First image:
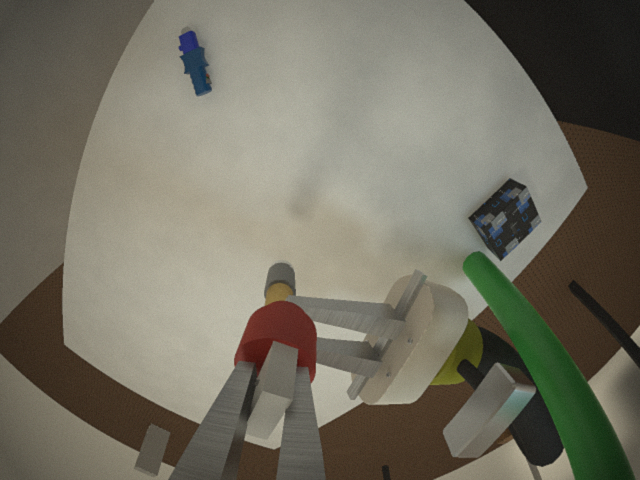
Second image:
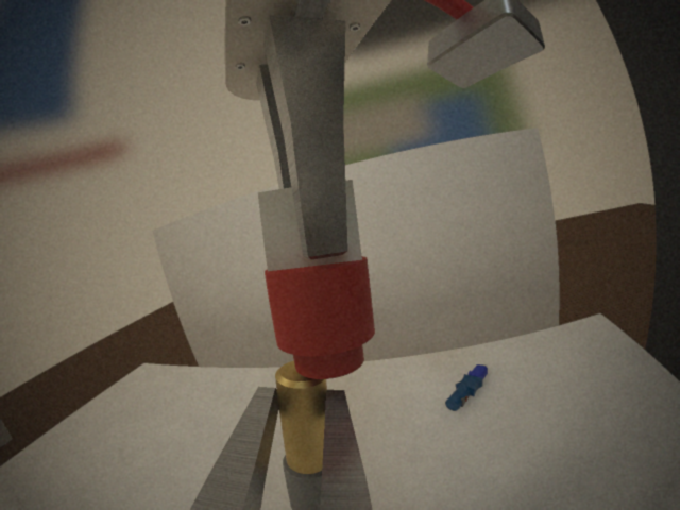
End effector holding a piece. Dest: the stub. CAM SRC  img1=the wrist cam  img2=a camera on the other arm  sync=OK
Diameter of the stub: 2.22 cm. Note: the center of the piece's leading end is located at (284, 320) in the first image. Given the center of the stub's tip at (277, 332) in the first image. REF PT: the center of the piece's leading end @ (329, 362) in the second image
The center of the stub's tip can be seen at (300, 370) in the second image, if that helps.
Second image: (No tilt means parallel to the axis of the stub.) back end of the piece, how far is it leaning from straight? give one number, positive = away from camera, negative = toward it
+5°

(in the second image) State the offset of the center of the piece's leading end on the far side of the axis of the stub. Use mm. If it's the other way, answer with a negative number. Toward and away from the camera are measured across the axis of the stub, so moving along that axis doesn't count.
-1.3

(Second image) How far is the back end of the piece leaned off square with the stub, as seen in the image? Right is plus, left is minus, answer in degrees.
-7°
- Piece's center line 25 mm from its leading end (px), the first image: (278, 347)
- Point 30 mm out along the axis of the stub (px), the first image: (275, 362)
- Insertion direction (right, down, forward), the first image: [-0.10, -0.24, 0.97]
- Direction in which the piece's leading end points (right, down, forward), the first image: [0.01, -0.32, 0.95]
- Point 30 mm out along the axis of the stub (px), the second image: (297, 304)
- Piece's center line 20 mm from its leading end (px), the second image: (323, 318)
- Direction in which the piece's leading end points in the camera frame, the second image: [0.12, 0.99, 0.09]
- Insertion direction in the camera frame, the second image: [0.00, 0.99, 0.15]
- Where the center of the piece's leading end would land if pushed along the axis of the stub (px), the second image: (329, 371)
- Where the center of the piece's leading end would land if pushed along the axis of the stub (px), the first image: (284, 317)

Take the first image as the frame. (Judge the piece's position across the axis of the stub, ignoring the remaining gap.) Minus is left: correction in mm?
-3.8 mm

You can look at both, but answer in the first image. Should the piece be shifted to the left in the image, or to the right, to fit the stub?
It should be shifted to the left.
